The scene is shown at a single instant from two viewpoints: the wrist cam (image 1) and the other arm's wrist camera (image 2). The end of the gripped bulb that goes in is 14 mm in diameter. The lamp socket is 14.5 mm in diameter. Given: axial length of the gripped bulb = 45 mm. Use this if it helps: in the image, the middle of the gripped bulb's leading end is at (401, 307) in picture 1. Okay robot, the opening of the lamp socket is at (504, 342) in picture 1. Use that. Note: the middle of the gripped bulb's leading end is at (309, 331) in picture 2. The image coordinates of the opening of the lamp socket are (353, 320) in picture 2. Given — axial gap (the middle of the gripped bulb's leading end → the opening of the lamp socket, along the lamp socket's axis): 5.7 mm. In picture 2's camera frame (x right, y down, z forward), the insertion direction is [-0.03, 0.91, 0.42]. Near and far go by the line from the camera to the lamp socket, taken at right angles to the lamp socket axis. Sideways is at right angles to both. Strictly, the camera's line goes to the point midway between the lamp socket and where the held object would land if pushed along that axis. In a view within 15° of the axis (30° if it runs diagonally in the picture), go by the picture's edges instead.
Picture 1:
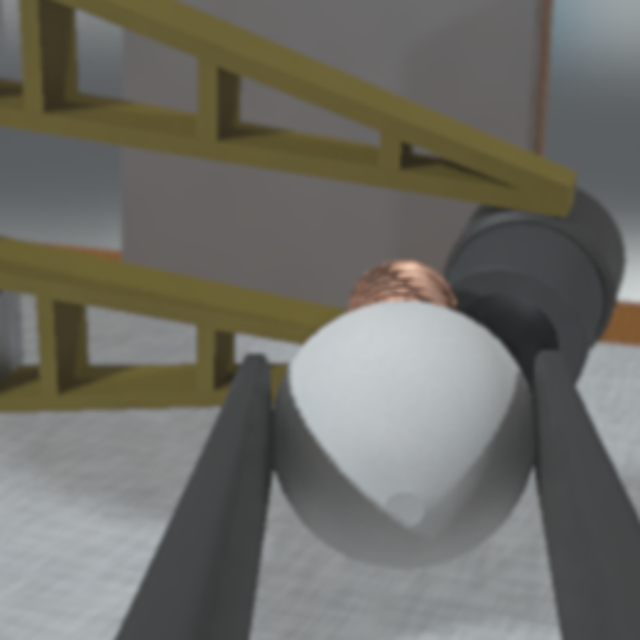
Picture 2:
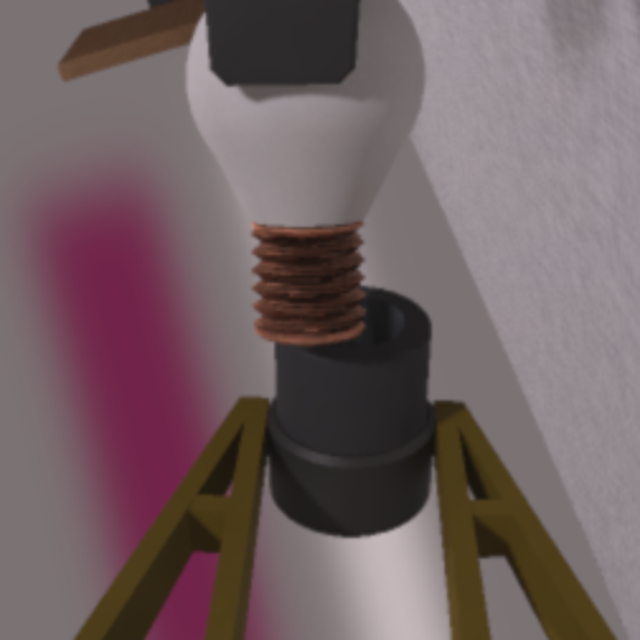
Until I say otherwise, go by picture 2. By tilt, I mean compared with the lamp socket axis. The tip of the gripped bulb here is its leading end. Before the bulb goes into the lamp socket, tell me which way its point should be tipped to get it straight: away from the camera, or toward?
Away

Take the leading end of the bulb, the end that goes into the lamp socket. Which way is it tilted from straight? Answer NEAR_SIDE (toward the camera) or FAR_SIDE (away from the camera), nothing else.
NEAR_SIDE

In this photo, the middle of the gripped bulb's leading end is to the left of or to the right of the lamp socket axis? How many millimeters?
5.6 mm left

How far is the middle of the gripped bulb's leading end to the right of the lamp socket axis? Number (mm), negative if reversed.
-5.6

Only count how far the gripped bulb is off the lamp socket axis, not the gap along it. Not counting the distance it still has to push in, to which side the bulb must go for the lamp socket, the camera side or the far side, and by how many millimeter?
To the far side, 12.8 mm.

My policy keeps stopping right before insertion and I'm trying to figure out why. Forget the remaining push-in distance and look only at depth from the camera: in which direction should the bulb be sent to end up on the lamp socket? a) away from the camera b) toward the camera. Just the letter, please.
a

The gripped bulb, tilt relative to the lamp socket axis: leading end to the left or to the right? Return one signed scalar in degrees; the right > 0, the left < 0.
1
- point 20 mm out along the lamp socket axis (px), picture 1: (470, 419)
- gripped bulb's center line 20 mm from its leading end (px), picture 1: (402, 383)
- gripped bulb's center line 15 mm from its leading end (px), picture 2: (307, 210)
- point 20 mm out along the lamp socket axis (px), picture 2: (355, 184)
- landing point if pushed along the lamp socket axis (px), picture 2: (309, 370)
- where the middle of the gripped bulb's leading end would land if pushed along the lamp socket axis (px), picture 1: (413, 288)
